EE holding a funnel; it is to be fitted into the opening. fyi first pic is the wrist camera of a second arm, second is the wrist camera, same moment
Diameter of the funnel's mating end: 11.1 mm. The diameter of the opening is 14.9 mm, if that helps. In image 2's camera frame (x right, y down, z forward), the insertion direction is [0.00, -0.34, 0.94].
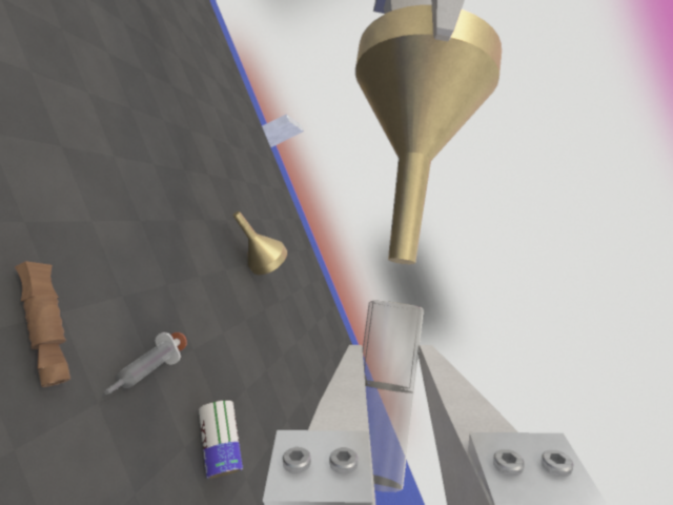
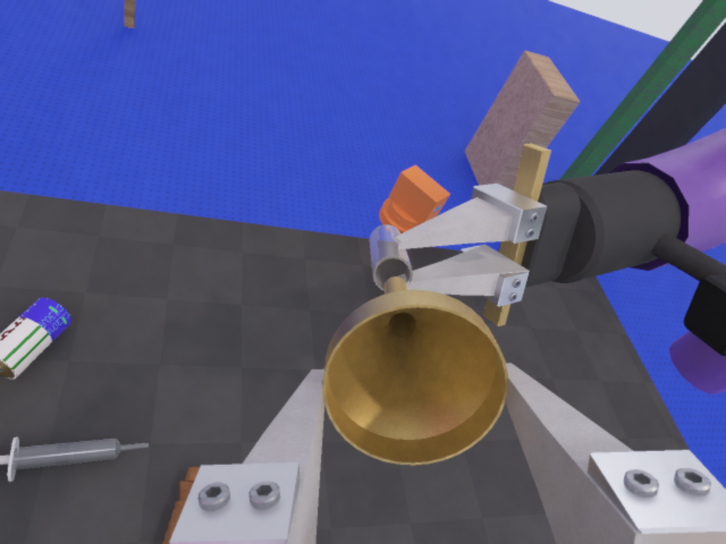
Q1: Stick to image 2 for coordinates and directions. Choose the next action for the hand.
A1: It's lined up and straight, so guide it straight in.
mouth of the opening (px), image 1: (396, 304)
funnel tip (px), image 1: (401, 261)
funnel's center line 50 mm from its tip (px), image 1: (419, 119)
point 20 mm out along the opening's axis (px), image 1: (403, 244)
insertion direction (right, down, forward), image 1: [-0.15, 0.97, -0.18]
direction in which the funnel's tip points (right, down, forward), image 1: [-0.15, 0.97, -0.18]
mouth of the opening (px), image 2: (392, 275)
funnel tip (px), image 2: (395, 287)
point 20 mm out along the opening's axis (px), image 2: (396, 292)
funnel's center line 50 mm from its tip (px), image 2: (406, 345)
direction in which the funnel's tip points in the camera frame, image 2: [0.00, -0.34, 0.94]
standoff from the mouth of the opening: 14 mm
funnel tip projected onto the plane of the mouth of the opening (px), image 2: (392, 275)
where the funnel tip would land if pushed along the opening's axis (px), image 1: (396, 304)
